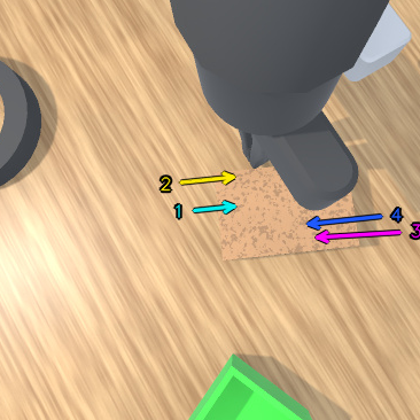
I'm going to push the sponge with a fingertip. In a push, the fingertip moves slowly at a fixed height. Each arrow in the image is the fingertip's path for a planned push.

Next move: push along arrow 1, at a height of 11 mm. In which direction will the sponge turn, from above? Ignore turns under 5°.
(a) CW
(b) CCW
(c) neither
c
